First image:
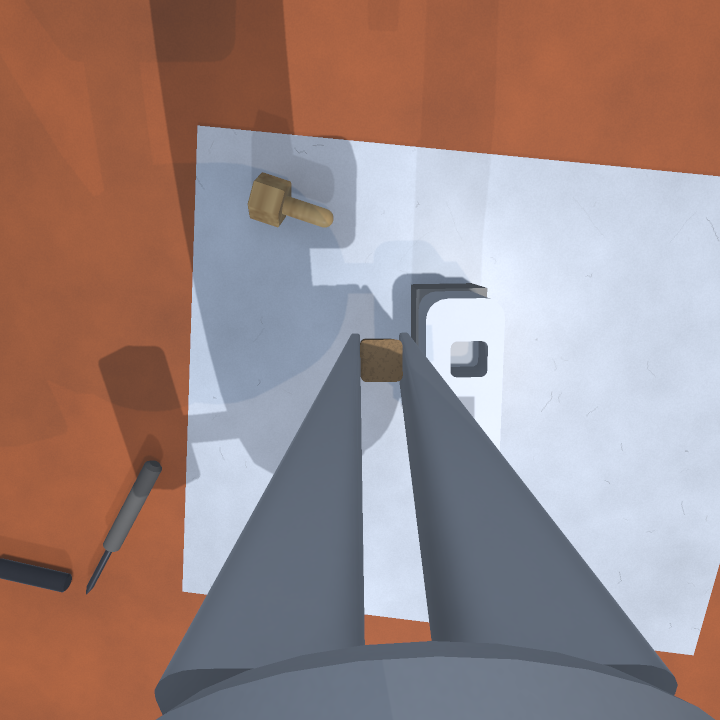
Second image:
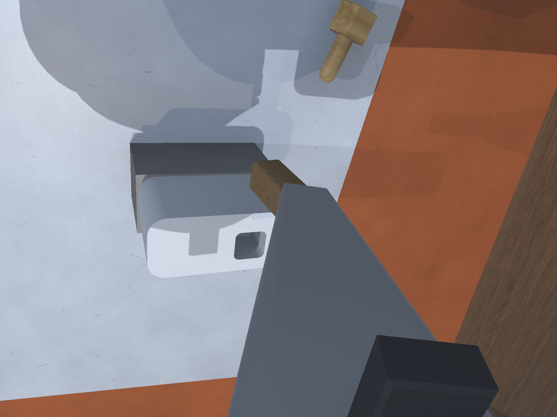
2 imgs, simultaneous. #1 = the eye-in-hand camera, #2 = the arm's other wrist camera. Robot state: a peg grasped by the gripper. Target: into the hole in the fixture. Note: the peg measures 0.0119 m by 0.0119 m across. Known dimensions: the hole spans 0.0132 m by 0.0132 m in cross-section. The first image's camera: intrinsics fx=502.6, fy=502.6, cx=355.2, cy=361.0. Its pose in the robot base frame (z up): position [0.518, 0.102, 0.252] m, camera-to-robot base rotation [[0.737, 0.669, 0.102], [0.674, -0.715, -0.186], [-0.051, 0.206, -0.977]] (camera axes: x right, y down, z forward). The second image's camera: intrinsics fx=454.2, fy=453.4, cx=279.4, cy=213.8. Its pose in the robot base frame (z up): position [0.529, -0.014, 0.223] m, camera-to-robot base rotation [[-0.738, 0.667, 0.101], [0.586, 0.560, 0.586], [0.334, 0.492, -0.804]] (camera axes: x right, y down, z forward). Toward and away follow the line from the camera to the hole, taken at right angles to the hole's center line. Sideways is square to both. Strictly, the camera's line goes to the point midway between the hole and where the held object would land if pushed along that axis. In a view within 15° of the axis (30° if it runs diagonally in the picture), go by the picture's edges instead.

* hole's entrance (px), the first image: (469, 359)
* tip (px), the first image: (376, 355)
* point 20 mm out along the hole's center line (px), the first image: (479, 372)
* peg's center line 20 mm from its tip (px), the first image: (378, 357)
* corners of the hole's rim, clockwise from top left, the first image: (450, 341), (488, 341), (487, 377), (450, 377)
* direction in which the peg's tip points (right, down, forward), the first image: [0.01, -0.06, 1.00]
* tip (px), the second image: (265, 174)
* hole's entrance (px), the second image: (250, 245)
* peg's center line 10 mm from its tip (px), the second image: (277, 186)
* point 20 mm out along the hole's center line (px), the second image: (264, 274)
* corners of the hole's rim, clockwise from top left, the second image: (236, 233), (266, 231), (263, 257), (233, 260)
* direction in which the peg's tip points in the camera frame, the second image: [-0.47, -0.52, 0.72]
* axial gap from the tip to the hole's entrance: 1.2 mm
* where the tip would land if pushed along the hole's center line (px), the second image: (264, 173)
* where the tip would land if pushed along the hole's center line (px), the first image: (376, 354)
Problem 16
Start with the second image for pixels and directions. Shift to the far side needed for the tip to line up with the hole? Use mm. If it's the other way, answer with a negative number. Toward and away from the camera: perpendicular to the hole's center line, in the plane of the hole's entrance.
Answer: +26.5
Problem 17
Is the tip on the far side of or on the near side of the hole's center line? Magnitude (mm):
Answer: near side, 26.5 mm
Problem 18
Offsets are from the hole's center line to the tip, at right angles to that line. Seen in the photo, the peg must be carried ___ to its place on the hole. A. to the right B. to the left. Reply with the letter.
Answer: B
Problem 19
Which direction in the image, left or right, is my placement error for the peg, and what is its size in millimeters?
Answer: Right, 19.7 mm
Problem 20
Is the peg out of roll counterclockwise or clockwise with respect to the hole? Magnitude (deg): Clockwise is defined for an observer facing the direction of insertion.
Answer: 0°
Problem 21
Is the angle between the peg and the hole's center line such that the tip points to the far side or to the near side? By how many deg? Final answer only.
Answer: near side, 7°
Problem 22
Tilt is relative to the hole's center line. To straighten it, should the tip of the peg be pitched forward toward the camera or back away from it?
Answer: The tip should be pitched back away from the camera.
